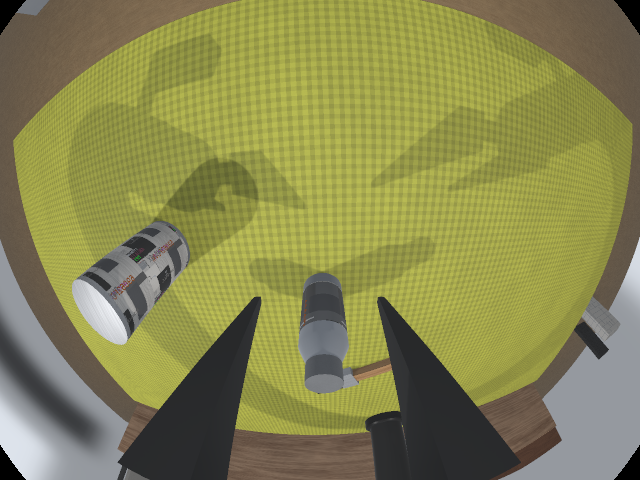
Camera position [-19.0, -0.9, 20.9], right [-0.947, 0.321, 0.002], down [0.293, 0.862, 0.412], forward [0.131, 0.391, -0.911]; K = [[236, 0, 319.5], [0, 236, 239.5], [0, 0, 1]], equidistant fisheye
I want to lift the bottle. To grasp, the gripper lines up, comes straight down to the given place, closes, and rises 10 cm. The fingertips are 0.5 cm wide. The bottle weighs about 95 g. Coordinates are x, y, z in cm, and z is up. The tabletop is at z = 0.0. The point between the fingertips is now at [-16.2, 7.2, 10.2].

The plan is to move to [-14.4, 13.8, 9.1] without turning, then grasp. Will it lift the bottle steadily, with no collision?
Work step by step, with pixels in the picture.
Open fingertips: [281, 355] and [367, 355]
Their height above the table: 9.1 cm
Way in: clear.
The fingers overlap it by 2.7 cm from their tips.
Width at the pads: 3.3 cm
Once gripped, the pads press on it about 25° from head-on.
Weight: about 95 g
Center of mass: [323, 322], 0.1 cm horizontally from the middle of where it's gripped
The pads can hold that.
Answer: Yes
